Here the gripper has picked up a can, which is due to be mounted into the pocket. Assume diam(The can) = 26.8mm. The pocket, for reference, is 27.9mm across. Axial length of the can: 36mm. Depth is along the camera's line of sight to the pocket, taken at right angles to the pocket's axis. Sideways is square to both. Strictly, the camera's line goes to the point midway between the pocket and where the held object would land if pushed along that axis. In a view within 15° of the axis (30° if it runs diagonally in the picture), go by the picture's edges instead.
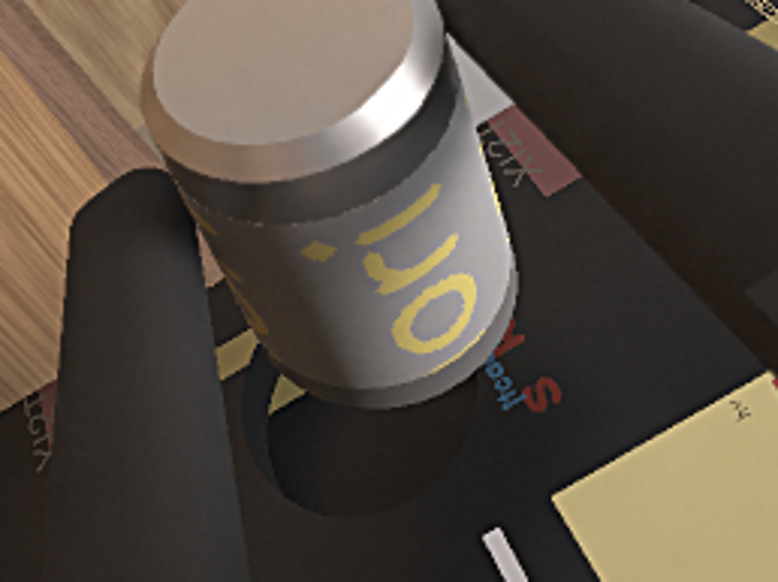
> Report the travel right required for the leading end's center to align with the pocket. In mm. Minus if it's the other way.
-8.4

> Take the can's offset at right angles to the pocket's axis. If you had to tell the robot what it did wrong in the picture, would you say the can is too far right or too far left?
I'd say it's too far right.

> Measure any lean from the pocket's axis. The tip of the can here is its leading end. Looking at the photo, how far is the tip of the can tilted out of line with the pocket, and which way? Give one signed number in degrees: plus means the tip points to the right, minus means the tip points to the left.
-8°

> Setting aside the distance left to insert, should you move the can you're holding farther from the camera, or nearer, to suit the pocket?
Farther

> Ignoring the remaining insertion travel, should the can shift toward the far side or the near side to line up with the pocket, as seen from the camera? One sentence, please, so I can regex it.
It should shift toward the far side.
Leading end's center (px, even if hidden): x=382, y=292
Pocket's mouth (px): x=353, y=386
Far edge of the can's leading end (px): x=325, y=219
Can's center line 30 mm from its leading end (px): x=299, y=89
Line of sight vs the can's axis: 36°
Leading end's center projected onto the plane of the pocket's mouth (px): x=441, y=376
